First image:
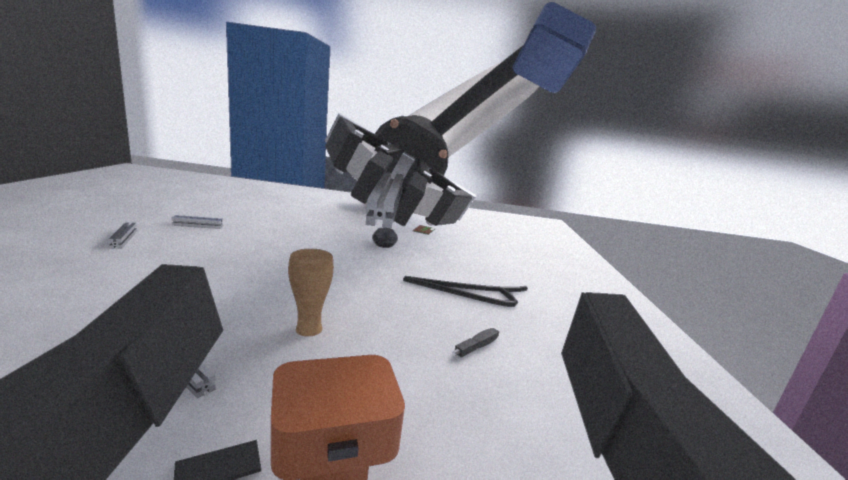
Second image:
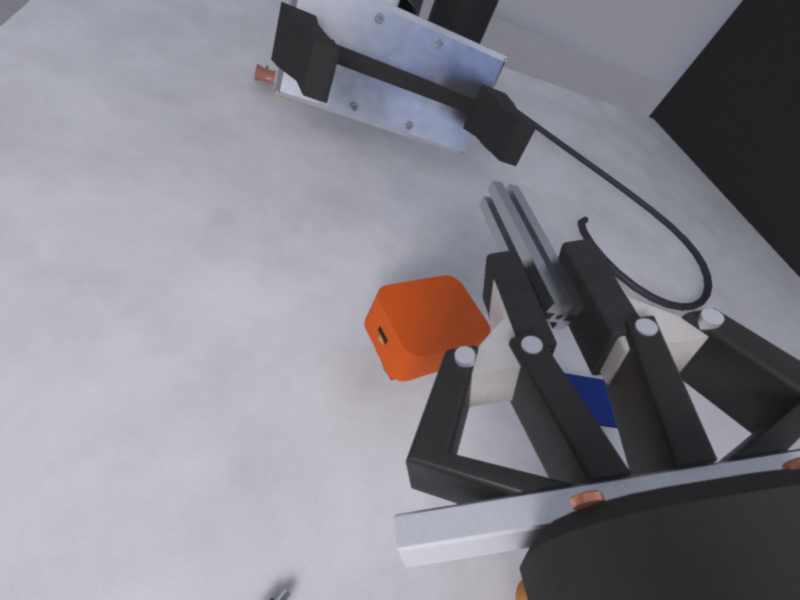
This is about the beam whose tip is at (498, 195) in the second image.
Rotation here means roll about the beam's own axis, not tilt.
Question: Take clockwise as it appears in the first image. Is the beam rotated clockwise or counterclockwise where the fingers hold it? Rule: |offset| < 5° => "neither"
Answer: Counterclockwise
